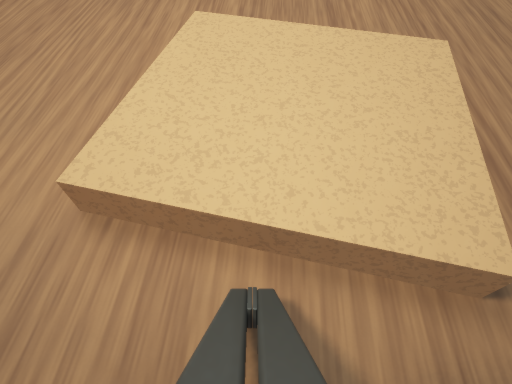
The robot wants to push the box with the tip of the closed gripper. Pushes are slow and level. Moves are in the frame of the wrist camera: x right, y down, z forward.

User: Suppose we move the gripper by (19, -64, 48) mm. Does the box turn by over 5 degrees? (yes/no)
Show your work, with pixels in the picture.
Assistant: The push goes from (252, 295) to (286, 156).
In the picture, it goes mostly up.
The center of mass is at (295, 111).
The push's line passes through the center of mass.
Pushing up, through the center of mass, slides it with almost no turn.
Answer: no
